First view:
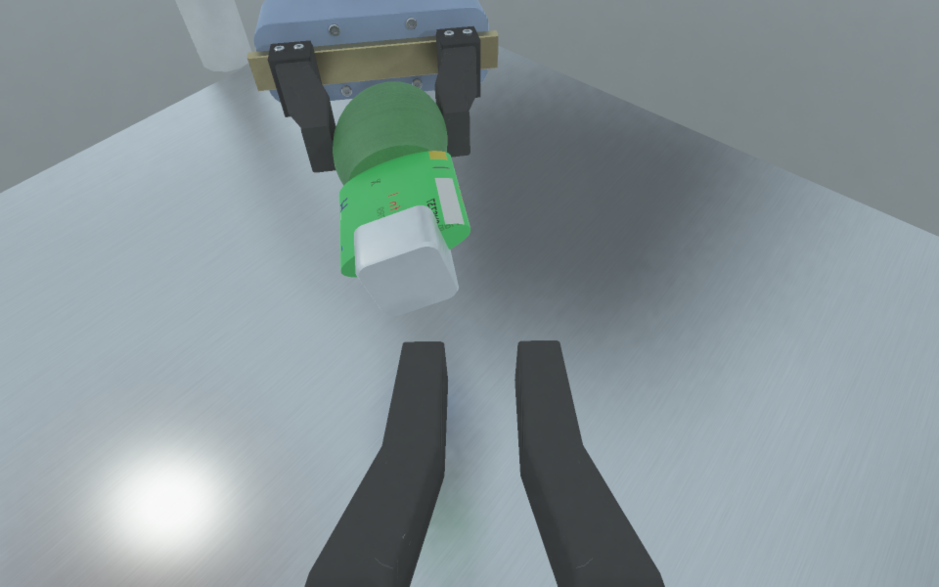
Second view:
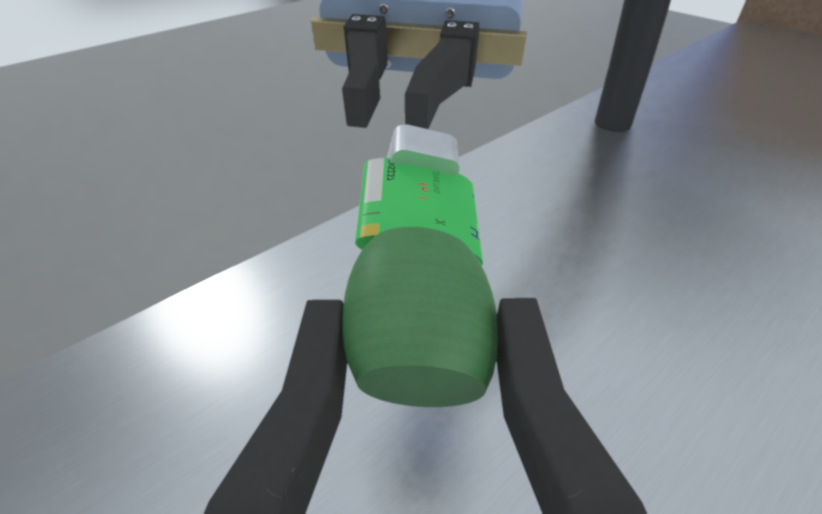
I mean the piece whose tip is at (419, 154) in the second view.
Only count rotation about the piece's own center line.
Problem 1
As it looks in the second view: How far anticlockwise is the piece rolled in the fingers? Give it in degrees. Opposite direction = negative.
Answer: -15.9

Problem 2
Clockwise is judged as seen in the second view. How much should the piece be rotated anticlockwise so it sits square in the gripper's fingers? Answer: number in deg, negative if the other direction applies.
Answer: 15.9

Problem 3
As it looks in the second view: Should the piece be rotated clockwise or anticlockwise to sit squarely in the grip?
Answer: Anticlockwise

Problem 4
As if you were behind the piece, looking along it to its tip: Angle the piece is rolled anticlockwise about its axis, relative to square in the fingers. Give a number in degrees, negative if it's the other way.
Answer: -15.9
